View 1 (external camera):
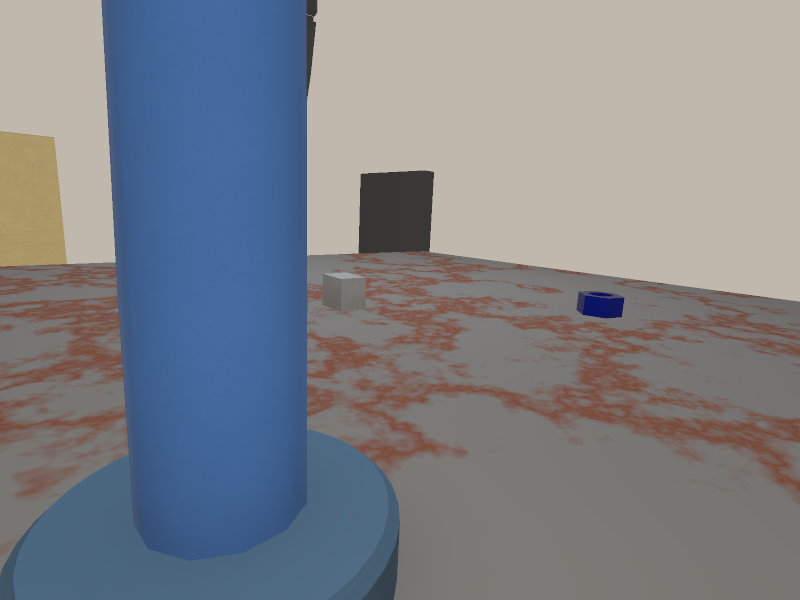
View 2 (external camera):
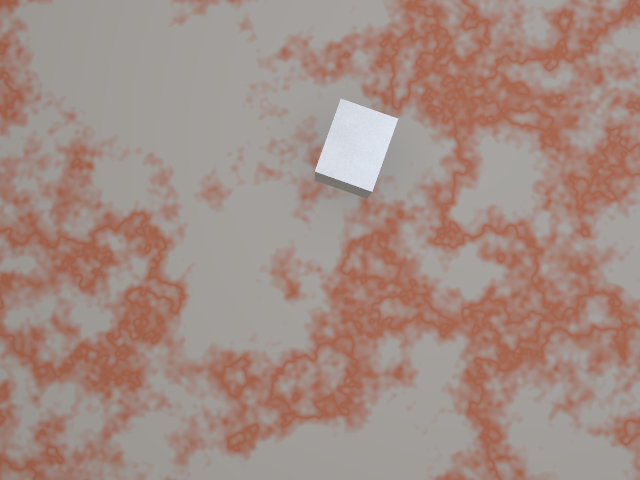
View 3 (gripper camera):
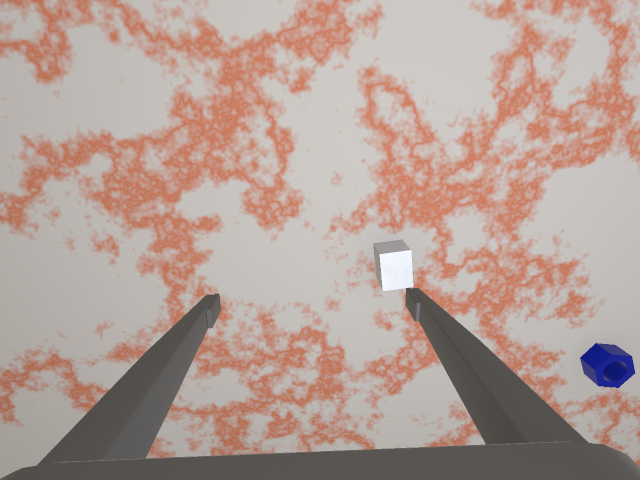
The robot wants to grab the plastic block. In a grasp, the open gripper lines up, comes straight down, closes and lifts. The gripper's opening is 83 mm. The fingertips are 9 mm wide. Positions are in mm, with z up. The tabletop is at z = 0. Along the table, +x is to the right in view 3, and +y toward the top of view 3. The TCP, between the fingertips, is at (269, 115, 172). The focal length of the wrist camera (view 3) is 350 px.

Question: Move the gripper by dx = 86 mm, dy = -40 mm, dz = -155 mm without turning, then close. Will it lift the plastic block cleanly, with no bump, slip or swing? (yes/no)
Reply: yes

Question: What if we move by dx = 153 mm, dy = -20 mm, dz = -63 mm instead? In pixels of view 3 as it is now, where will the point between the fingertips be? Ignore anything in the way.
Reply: (547, 280)

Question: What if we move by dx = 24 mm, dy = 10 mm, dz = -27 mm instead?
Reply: (358, 257)

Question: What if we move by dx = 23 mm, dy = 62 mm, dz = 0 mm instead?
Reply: (369, 158)

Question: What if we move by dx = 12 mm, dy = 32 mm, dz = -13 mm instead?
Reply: (339, 222)

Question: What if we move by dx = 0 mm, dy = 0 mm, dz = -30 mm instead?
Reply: (312, 273)

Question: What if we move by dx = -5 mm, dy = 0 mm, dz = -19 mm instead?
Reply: (302, 281)

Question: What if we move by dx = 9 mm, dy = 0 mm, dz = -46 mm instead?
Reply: (328, 262)

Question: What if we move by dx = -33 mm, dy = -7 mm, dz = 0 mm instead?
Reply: (241, 313)
